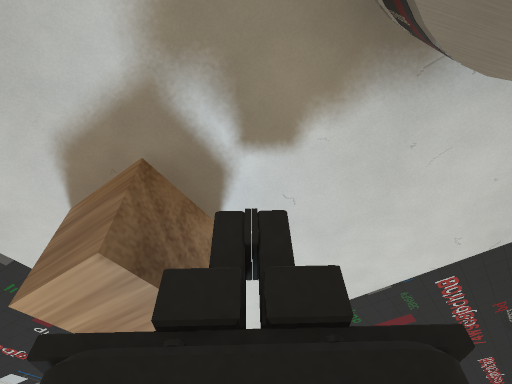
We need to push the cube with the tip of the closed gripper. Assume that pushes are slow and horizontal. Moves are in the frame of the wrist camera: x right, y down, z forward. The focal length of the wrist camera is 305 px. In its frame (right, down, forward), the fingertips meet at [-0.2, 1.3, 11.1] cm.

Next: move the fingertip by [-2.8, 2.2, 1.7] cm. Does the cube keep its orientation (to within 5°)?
No
